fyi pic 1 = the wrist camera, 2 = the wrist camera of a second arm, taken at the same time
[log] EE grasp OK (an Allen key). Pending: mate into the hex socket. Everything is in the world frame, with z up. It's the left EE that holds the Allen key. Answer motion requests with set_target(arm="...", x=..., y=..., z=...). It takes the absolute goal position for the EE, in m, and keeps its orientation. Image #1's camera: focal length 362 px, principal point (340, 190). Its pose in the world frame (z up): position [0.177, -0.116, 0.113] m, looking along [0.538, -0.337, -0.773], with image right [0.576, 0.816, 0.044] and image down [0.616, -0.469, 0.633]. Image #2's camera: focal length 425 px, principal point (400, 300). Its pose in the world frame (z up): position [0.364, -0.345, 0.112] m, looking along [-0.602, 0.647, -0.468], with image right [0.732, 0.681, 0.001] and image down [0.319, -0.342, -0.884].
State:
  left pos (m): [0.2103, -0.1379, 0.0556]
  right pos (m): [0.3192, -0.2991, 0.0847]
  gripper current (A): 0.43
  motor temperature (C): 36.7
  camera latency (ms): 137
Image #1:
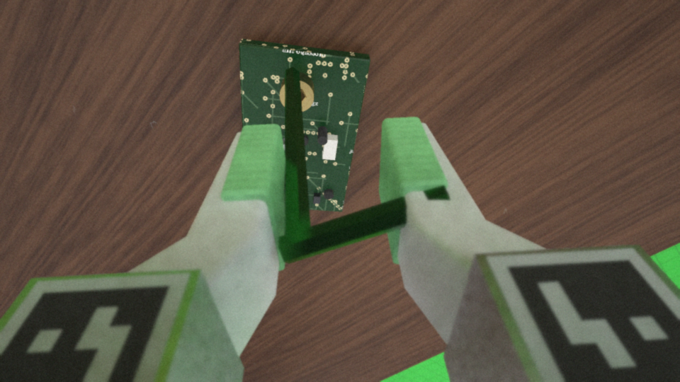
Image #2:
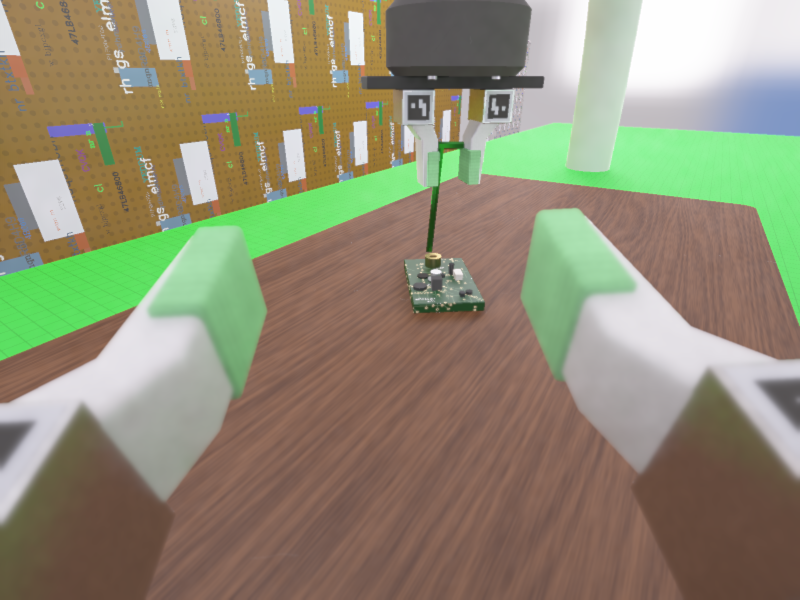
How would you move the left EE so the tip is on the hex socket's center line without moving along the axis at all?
set_target(arm="left", x=0.2165, y=-0.1413, z=0.0556)
